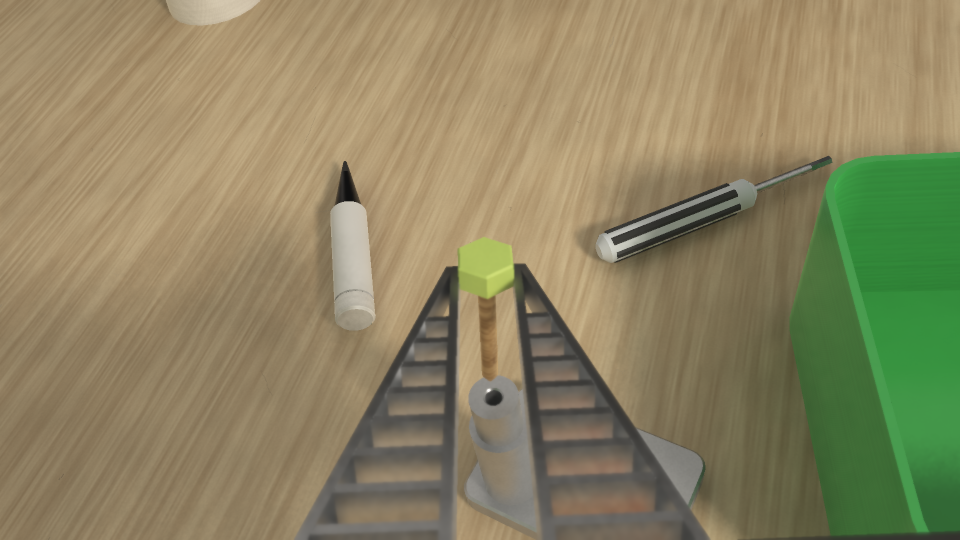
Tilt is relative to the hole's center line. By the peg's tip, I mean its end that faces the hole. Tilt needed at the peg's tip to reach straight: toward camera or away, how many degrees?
Away, 6.3°
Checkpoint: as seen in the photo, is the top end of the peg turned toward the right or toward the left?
right
